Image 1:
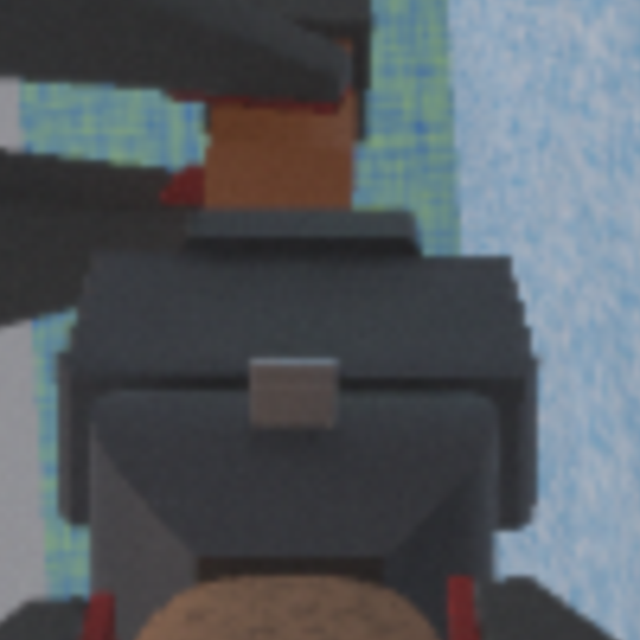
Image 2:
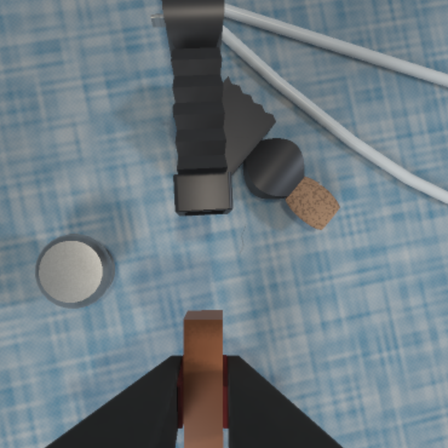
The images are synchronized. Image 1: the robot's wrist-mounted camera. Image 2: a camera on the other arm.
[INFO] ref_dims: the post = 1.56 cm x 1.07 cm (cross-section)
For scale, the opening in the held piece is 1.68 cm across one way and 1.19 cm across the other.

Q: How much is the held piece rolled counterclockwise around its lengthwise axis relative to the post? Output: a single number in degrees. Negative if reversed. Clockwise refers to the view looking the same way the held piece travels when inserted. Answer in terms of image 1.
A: +2.5

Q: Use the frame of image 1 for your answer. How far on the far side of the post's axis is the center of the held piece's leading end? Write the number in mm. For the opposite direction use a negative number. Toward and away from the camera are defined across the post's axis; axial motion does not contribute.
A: 0.0

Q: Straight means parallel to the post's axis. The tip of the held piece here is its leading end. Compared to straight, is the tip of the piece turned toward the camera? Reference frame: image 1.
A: No

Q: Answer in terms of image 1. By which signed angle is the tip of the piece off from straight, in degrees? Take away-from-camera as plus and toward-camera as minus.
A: +2.7°

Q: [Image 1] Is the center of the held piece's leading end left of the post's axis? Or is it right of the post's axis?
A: Right

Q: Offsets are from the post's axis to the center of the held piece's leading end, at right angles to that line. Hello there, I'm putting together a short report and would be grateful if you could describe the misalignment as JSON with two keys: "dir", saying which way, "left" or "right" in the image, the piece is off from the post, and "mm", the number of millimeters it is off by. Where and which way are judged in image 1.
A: {"dir": "right", "mm": 2.8}

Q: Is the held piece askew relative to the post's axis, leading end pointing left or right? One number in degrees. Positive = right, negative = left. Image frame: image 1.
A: +0.1

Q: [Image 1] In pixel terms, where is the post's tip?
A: (278, 195)

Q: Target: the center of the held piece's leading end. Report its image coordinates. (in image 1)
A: (302, 291)

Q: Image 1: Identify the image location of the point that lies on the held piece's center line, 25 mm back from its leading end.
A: (299, 380)

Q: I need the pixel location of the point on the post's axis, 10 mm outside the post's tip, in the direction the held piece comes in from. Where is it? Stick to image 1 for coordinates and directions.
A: (276, 224)

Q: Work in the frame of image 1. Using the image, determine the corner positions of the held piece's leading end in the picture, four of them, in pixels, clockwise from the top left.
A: (189, 206), (417, 208), (414, 375), (189, 373)

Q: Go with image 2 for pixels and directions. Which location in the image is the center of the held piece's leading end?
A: (204, 213)

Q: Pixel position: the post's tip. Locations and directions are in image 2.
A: (204, 314)

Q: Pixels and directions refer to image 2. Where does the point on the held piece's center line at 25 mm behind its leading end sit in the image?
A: (199, 128)

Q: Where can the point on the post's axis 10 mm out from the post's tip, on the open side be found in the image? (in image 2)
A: (203, 279)

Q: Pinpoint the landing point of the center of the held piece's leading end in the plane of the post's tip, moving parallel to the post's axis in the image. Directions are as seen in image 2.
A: (204, 312)

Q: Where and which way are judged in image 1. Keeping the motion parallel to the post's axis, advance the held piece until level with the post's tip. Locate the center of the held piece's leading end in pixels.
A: (305, 196)

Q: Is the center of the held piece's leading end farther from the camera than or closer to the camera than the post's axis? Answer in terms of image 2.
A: Farther
